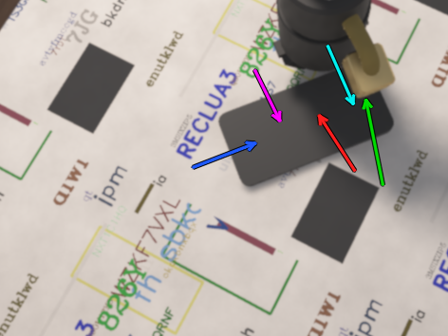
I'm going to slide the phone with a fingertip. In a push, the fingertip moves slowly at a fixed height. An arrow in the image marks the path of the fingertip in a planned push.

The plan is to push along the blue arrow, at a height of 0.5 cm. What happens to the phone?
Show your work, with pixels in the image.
The push goes from (193, 167) to (254, 143).
In the image, it goes mostly right.
The center of mass is at (305, 123).
The push's line passes through the center of mass.
Pushing right, through the center of mass, slides it with almost no turn.
Answer: It slides along with almost no turn.
